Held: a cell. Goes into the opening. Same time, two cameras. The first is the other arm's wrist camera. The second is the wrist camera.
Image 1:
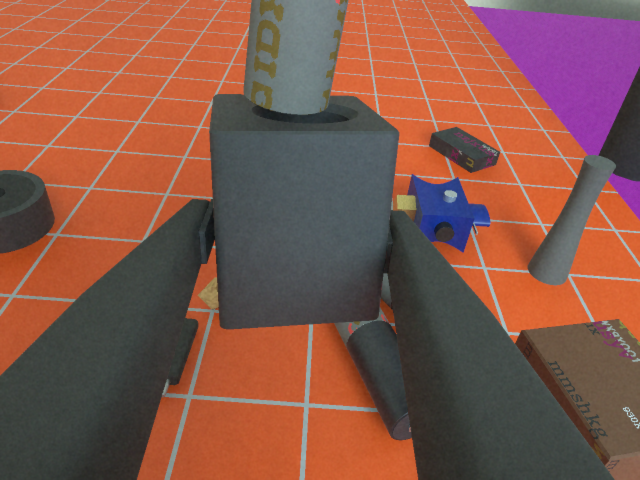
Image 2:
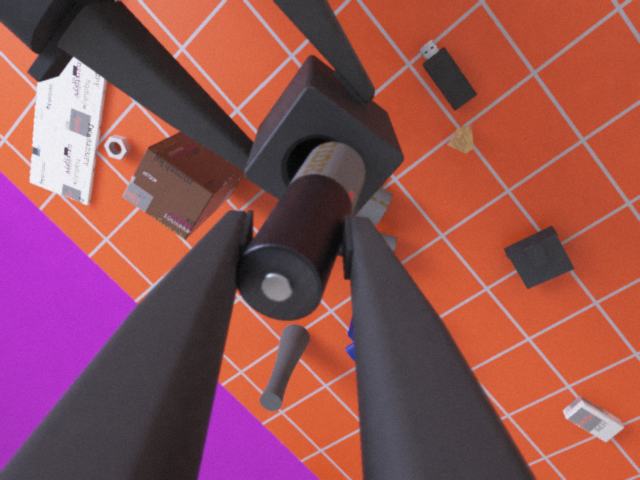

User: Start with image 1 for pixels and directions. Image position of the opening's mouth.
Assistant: (305, 111)

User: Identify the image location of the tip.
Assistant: (286, 98)

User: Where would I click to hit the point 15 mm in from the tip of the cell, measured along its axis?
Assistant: (295, 35)

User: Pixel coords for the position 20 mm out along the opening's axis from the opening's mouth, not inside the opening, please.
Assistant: (307, 20)

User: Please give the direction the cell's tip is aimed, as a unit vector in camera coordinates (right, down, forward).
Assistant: [-0.17, 0.80, 0.58]

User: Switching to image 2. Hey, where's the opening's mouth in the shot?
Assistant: (317, 170)

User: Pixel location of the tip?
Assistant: (335, 171)

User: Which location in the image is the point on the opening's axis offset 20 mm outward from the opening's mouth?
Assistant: (317, 195)

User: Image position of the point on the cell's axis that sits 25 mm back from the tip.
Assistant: (319, 201)

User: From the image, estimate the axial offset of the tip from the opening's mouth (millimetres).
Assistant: 2.2

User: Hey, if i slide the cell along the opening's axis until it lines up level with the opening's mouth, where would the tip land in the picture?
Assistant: (335, 168)

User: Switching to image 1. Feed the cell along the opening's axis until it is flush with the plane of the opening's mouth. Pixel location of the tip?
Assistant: (286, 107)

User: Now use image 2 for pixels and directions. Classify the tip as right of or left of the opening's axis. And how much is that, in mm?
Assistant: 6.1 mm right

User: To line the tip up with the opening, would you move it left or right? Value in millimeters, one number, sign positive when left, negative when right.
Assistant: 6.1

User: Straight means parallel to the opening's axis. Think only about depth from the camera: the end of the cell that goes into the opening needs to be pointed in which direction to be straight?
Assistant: Toward the camera

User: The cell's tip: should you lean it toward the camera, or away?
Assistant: toward

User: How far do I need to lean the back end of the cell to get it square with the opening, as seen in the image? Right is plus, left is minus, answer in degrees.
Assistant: 12°

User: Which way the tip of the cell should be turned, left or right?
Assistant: It should be turned to the left.

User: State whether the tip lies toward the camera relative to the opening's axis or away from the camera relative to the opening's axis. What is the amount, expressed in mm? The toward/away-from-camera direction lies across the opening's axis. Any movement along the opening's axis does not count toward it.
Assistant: 0.4 mm toward

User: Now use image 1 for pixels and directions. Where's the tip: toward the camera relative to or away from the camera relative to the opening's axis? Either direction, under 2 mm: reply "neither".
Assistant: away

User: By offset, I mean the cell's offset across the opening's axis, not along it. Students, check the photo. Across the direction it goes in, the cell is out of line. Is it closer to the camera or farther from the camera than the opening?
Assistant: Farther
